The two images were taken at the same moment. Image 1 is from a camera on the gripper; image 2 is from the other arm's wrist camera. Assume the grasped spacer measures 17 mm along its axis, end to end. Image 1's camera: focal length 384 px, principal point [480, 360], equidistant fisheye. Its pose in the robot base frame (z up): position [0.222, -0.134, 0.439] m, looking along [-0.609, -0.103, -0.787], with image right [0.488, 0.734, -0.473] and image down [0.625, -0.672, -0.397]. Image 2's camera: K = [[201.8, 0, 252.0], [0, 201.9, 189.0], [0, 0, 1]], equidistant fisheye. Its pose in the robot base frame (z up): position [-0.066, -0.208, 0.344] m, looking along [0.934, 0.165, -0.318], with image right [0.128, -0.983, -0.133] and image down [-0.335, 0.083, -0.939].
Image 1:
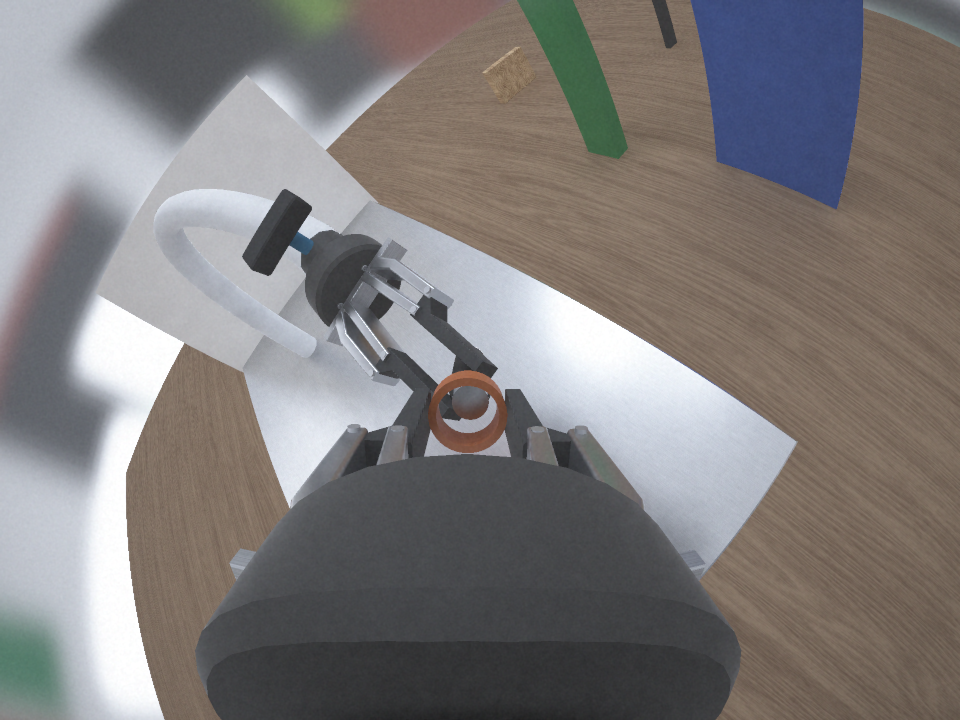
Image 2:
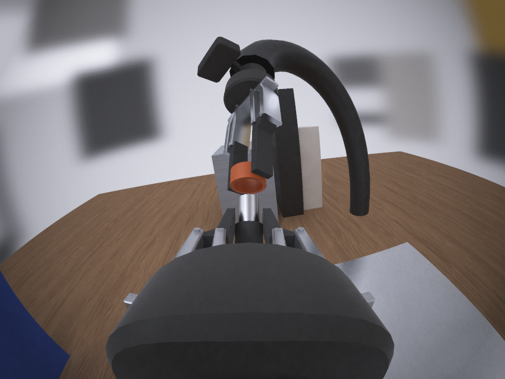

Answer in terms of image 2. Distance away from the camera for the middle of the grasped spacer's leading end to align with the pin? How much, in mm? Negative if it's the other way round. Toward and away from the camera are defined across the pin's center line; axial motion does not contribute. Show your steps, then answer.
Image 2: leading end at [248, 186], pin at [248, 198]
Image 1: leading end at [467, 406], pin at [470, 402]
Let g be the gap along the axis, d the offset away from image 2's camera, and s the offset to the right in image 2
s ≈ -0.5 mm
In image 2 it looks 11.7 mm out along the axis: 0.91 g - 0.41 d = 11.7
In image 1 it looks -1.3 mm across the axis (right is positive): 0.81 d - 0.59 s = -1.3
Solving: g = 12.0 mm, d = -2.0 mm
=> 2.0
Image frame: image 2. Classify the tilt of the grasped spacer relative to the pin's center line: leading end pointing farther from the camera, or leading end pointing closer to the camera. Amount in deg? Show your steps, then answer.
Leading end at [248, 186]
10 mm back along its center line: [248, 177]
If it were straight, that would be at [248, 177]
The difference has a component of 0.0 px closer to the camera
At about 0.5 px/mm, that's 0.0 / 0.5 = 0.0 mm
Its rear end leans asin(0.0 / 10) = 0° that way
=> 0 degrees
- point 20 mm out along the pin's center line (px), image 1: [470, 414]
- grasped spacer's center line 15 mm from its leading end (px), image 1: [467, 415]
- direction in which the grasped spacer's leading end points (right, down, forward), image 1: [-0.03, -0.16, 0.99]
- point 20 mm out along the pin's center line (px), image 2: [248, 180]
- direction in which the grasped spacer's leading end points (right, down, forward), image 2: [0.01, 0.89, -0.45]
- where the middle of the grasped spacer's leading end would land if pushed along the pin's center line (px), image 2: [248, 197]
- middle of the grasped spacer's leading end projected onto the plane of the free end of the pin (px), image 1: [467, 399]
